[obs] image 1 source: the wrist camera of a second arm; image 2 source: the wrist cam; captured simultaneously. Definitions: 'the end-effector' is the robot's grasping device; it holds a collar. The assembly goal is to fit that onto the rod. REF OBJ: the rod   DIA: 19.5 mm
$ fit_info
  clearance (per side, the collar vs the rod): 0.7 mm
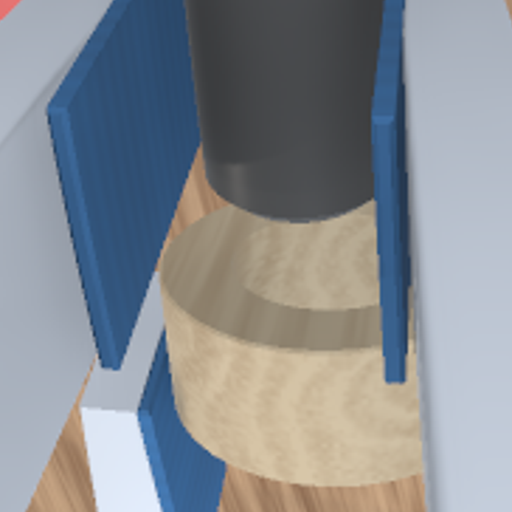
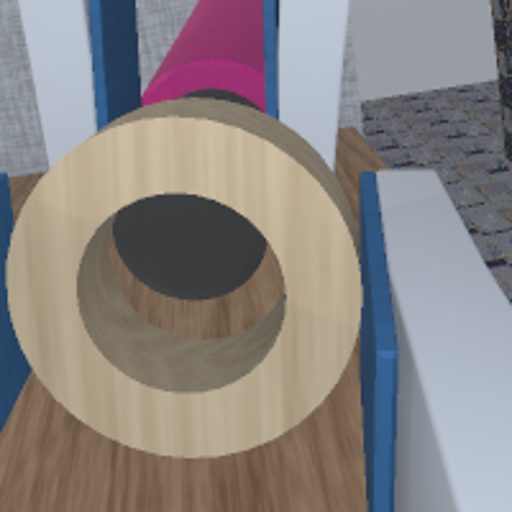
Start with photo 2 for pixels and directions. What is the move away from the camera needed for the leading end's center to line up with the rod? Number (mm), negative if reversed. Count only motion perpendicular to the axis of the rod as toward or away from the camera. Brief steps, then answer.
Photo 2: leading end at [199, 253], rod at [187, 238]
Photo 1: leading end at [333, 257], rod at [304, 176]
Let g be the gap along the axis, d the offset away from photo 2's camera, and s the offset to the right in photo 2
s ≈ 1.9 mm
In photo 2 it looks 1.3 mm out along the axis: 0.44 g + 0.9 d - 0.02 s = 1.3
In photo 1 it looks 8.6 mm out along the axis: 0.83 g - 0.56 d - 0.08 s = 8.6
Solving: g = 8.7 mm, d = -2.8 mm
Answer: +2.8
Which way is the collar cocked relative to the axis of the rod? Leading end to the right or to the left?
right
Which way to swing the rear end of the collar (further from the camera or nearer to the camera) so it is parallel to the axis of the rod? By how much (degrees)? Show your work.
If it were straight, the collar would be seen about 27° from end-on
It's seen about 17° from end-on
Its rear end leans 27 - 17 = 10° nearer to the camera, so its leading end points further from the camera
Answer: further, 10 deg
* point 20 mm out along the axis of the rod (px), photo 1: [317, 325]
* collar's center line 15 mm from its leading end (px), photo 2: [181, 294]
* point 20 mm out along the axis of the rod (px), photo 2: [163, 317]
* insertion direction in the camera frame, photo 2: [0.02, -0.25, 0.97]
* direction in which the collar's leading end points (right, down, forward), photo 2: [0.02, -0.07, 1.00]
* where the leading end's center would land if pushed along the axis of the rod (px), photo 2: [207, 222]
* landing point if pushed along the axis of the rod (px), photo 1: [328, 189]
